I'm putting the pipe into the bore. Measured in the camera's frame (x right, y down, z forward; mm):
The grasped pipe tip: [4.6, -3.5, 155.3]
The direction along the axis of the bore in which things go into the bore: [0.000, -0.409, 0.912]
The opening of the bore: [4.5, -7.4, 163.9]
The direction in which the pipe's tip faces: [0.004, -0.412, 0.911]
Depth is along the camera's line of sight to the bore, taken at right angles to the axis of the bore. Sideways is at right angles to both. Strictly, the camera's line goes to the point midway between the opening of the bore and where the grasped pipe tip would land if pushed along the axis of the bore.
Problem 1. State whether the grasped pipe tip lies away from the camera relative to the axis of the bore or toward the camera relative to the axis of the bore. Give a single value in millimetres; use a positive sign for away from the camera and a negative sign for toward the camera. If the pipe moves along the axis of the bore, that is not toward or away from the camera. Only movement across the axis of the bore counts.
0.0

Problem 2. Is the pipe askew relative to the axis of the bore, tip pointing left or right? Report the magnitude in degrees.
0 degrees

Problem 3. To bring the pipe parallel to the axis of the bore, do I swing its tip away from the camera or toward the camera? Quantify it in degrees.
0 degrees
